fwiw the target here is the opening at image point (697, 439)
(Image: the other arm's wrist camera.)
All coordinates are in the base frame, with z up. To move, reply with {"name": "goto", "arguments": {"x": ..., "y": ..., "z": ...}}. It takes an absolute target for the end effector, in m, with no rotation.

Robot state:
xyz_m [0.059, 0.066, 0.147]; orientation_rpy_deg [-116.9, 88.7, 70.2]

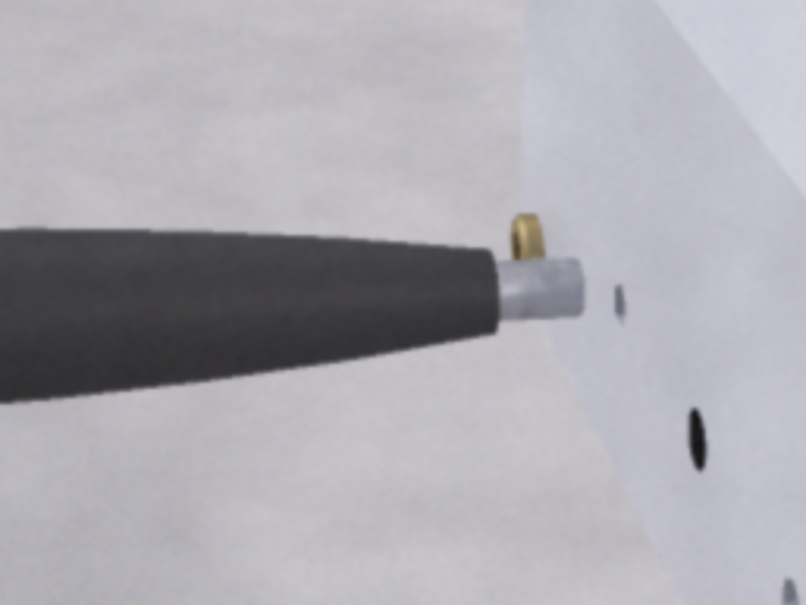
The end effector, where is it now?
[0.059, 0.066, 0.147]
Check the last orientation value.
[-116.9, 88.7, 70.2]
